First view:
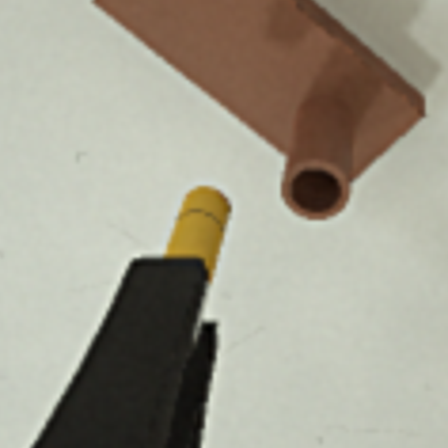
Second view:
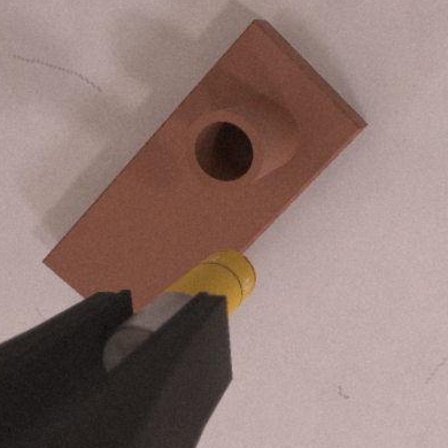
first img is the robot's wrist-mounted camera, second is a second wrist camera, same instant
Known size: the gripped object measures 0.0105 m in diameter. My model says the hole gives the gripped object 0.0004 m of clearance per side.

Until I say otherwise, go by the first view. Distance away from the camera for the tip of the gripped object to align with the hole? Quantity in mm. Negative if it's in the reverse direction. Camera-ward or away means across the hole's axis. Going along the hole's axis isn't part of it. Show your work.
The first view: tip at [207, 206], hole at [315, 190]
The second view: tip at [229, 275], hole at [223, 151]
Let g be the gap along the axis, d the offset away from the first view's camera, and s the offset to the right in the first view
s ≈ -22.0 mm
In the first view it looks 6.3 mm out along the axis: 0.52 g + 0.85 d + 0.09 s = 6.3
In the second view it looks 8.9 mm out along the axis: 0.32 g - 0.75 d - 0.58 s = 8.9
Solving: g = 4.4 mm, d = 7.0 mm
So: -7.0
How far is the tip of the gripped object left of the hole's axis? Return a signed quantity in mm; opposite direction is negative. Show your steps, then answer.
Tip at [207, 206], hole at [315, 190]
Gap along the axis ≈ 4.3 mm
Pushed straight in, it lands at [210, 195]
Its miss has a component of 101.4 px left
Scale that way ≈ 4.61 px/mm
Offset = 101.4 / 4.61 = 22.0 mm
So: +22.0
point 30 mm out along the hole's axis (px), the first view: [304, 274]
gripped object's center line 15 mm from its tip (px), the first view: [194, 246]
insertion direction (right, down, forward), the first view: [-0.01, -0.53, 0.85]
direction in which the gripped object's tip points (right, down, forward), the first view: [-0.01, -0.53, 0.85]
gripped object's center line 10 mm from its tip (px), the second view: [213, 290]
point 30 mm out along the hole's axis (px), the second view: [164, 175]
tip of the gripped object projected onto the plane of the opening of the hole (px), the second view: [236, 269]
